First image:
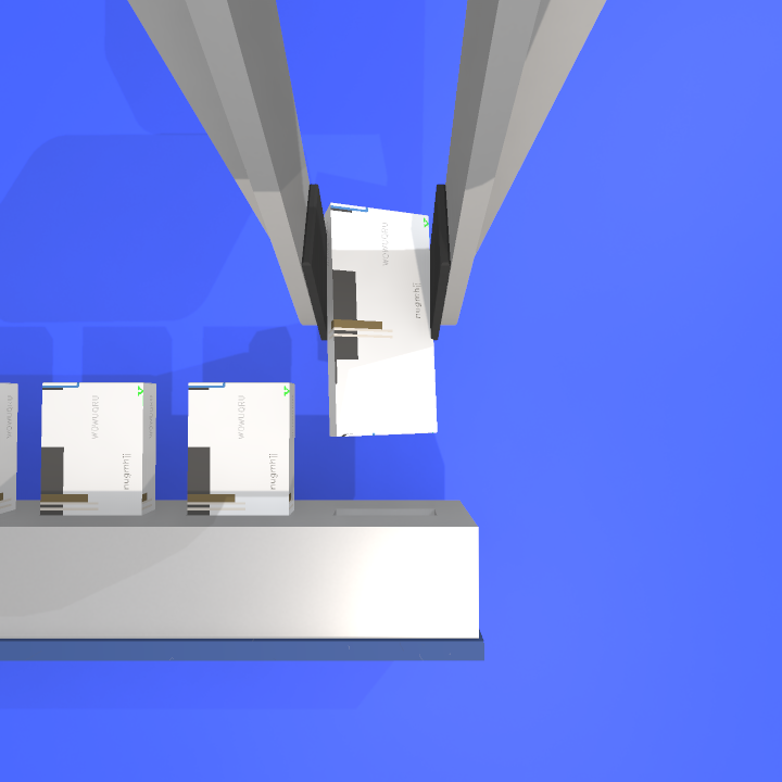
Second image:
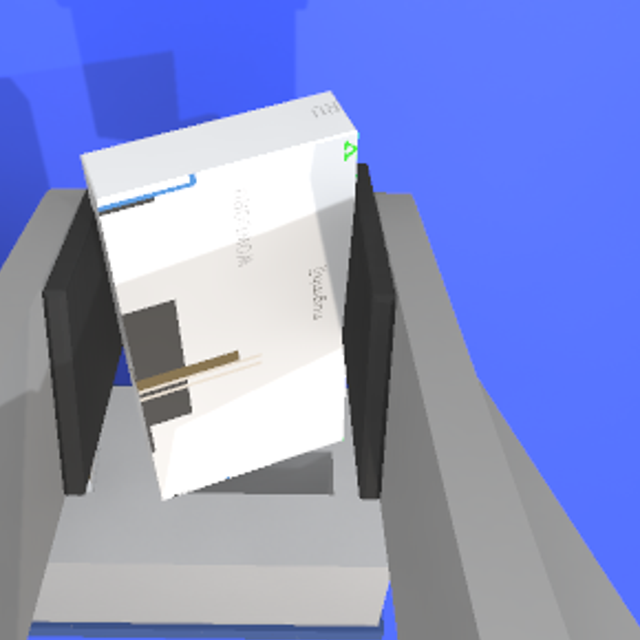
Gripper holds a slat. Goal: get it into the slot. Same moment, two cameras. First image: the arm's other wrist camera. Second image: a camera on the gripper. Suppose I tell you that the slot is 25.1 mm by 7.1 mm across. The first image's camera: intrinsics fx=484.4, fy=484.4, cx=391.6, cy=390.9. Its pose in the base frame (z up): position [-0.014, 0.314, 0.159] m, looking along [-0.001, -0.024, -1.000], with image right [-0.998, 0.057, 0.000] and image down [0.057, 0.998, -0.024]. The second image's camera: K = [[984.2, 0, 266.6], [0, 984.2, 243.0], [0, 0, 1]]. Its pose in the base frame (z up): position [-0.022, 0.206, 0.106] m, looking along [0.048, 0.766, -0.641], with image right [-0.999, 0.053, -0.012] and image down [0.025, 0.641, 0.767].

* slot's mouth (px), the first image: (385, 511)
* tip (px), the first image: (384, 434)
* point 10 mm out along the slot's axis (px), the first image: (385, 471)
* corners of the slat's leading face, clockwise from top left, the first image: (329, 436), (425, 432), (437, 432), (336, 436)
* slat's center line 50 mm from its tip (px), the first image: (377, 228)
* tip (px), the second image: (246, 449)
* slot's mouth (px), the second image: (249, 471)
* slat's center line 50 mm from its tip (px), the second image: (222, 169)
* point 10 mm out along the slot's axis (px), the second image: (249, 439)
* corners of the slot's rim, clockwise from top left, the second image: (168, 449), (332, 451), (333, 494), (164, 492)
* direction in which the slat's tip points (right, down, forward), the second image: [0.03, 0.68, 0.74]
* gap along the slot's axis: 19.6 mm
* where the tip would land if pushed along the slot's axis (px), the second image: (247, 513)
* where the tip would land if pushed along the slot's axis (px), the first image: (384, 518)

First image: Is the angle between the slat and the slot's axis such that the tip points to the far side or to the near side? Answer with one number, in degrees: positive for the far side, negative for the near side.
-3

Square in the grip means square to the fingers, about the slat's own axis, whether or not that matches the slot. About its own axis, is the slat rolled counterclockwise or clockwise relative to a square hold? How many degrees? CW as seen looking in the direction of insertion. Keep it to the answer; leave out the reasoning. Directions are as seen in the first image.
counterclockwise, 21 degrees

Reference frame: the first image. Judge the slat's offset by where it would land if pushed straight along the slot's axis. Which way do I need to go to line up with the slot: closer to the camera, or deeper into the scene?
Deeper into the scene.

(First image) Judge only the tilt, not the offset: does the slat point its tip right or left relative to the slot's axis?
right

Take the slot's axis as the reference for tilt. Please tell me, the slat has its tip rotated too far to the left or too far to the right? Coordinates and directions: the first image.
Too far to the right.

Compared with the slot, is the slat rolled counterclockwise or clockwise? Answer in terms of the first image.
counterclockwise

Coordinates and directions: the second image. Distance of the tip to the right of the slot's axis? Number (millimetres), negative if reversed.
-0.4

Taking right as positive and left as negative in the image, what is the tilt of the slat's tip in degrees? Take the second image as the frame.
2°

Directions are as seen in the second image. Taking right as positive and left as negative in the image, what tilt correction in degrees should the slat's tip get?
-2°
